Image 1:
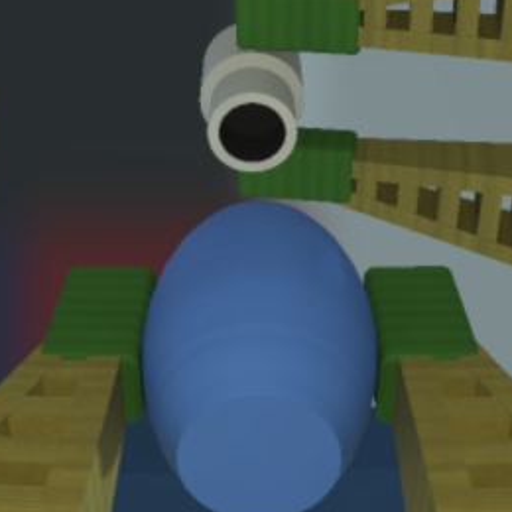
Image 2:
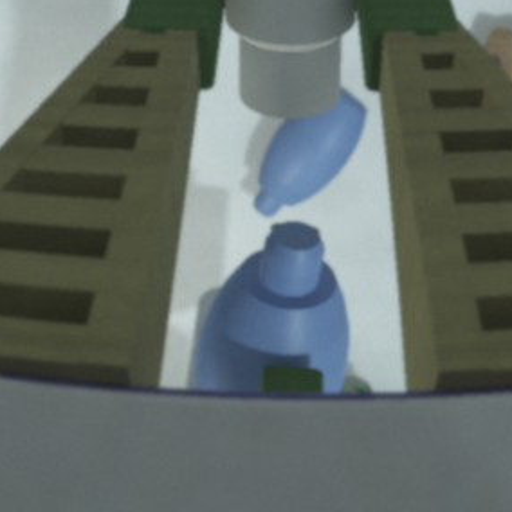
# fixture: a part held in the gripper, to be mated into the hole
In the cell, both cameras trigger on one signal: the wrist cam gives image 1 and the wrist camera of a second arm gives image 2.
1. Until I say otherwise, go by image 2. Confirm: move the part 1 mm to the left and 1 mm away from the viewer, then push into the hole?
Not yet. Tilt the part's back end 7.2 deg to the right, pivoting on its leading end. Then make that move, and push it straight in.
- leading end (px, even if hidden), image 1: (259, 226)
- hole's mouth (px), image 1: (252, 133)
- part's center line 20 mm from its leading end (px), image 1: (259, 314)
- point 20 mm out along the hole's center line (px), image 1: (252, 212)
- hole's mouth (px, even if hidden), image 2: (289, 93)
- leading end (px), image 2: (296, 235)
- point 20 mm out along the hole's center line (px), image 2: (287, 224)
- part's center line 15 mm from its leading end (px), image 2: (280, 315)
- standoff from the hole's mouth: 21 mm
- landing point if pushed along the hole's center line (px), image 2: (300, 97)
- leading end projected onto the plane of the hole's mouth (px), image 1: (259, 141)

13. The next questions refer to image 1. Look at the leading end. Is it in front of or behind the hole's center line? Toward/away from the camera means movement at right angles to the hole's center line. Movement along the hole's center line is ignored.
behind

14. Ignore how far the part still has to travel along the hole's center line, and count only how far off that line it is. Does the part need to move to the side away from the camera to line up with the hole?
No
